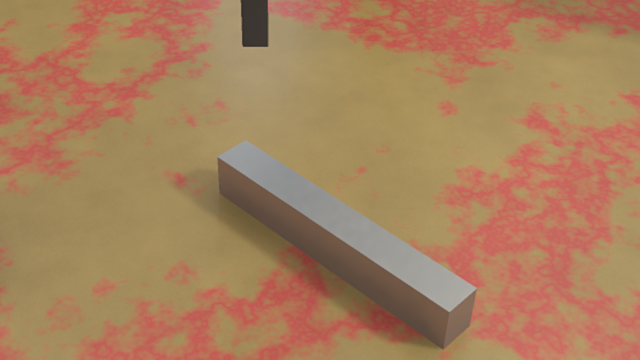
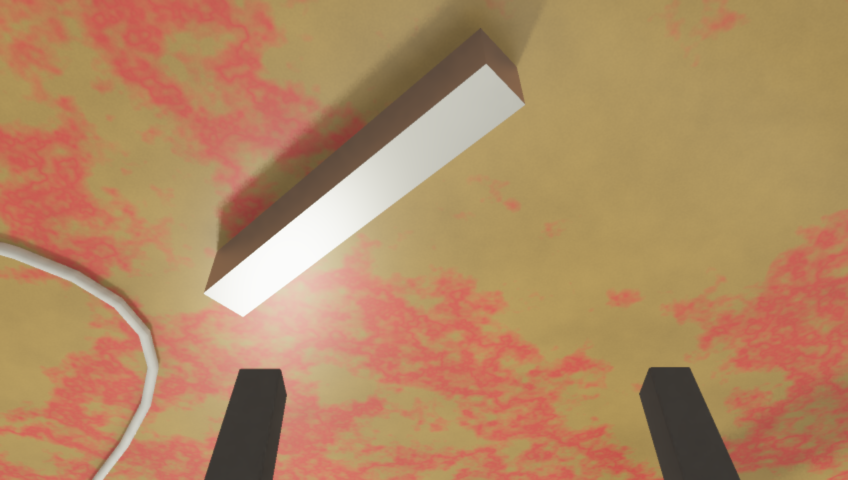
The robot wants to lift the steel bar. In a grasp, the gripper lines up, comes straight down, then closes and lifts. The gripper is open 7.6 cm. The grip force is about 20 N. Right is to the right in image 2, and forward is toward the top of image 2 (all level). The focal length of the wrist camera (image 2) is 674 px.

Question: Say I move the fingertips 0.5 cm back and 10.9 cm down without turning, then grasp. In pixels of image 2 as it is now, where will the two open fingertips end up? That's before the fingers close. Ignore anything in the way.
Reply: [332, 119] and [558, 120]

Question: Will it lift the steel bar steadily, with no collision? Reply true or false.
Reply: false
